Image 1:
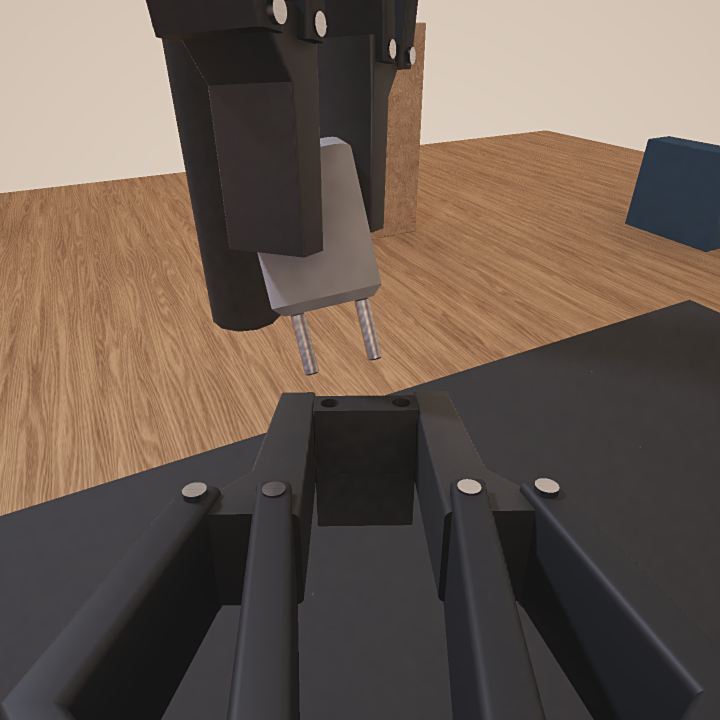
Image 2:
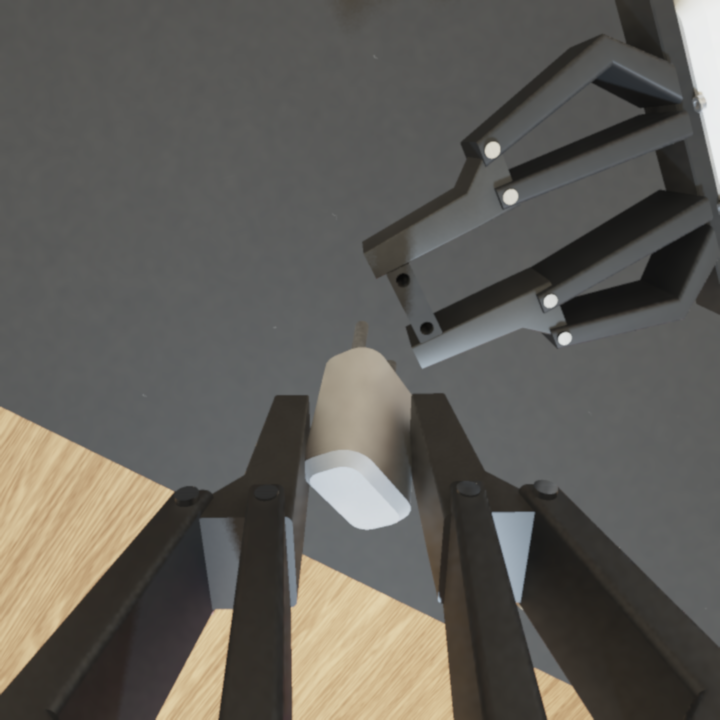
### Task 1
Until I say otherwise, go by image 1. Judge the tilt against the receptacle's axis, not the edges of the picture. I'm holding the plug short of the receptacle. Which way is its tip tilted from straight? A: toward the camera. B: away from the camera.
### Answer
A
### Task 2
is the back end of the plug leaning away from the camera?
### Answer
yes
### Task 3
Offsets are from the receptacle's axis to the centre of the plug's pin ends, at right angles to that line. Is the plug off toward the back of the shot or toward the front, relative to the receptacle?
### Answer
Toward the back
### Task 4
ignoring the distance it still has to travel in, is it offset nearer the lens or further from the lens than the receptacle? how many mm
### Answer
further from the lens, 17.6 mm
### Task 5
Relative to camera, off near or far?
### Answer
Far
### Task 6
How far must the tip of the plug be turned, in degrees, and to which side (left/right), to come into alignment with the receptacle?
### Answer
13 degrees, left
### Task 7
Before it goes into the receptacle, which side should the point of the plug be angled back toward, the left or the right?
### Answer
It should be angled back toward the left.
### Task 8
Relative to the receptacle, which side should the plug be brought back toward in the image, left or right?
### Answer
Right
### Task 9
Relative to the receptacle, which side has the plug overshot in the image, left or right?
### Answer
Left
